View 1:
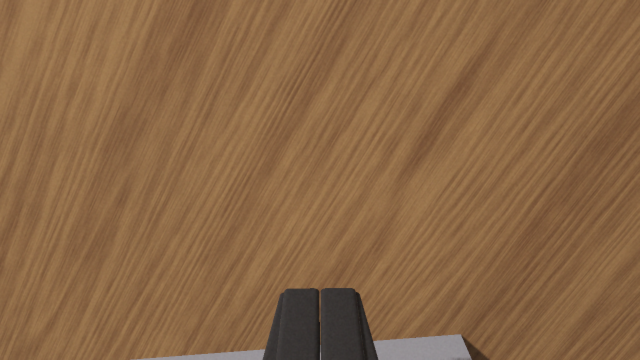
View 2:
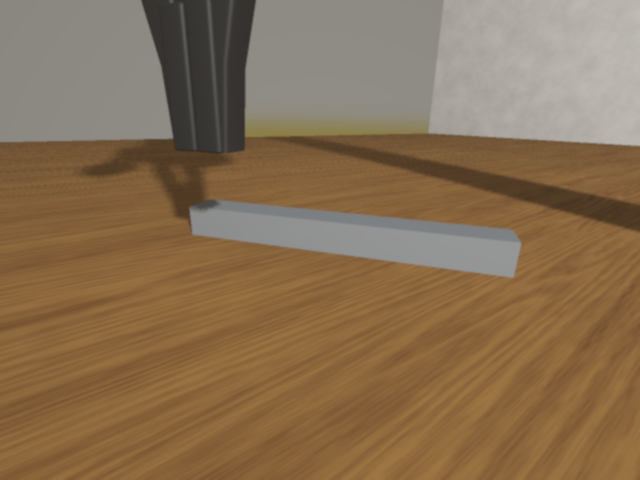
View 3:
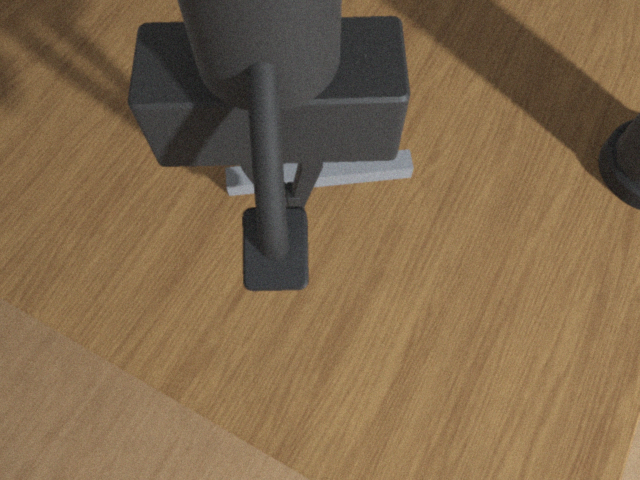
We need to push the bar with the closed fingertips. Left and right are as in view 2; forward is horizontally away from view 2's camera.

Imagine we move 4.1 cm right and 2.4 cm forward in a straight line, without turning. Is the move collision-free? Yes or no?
Yes
